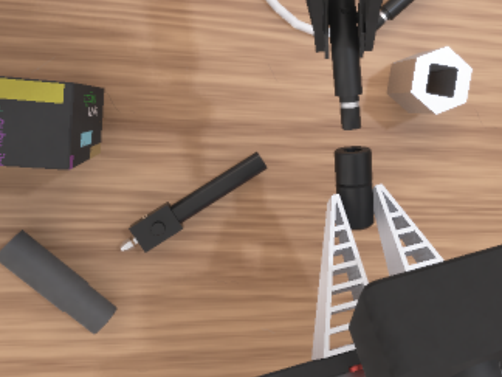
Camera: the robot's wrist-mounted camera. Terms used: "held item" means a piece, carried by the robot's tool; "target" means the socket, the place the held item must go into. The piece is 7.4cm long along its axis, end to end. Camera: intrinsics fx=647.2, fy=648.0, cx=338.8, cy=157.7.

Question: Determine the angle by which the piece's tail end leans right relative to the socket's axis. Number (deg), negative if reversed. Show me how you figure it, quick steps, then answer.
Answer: Leading end at (351,128)
30 mm back along its center line: (342,21)
If it were straight, that would be at (346,20)
The difference has a component of 3.9 px left
At about 3.64 px/mm, that's 3.9 / 3.64 = 1.1 mm
Its tail end leans asin(1.1 / 30) = 2° that way, so its leading end points right
Answer: -2
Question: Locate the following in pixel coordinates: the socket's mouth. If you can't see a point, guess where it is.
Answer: (352,149)
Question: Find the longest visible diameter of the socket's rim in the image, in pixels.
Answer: 18 px
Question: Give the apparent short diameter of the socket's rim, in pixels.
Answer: 4 px
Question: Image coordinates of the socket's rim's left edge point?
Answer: (343,150)
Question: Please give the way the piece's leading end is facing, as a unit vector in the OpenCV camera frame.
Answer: [0.08, 0.97, 0.23]
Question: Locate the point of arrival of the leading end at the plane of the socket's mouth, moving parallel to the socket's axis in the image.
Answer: (353,172)
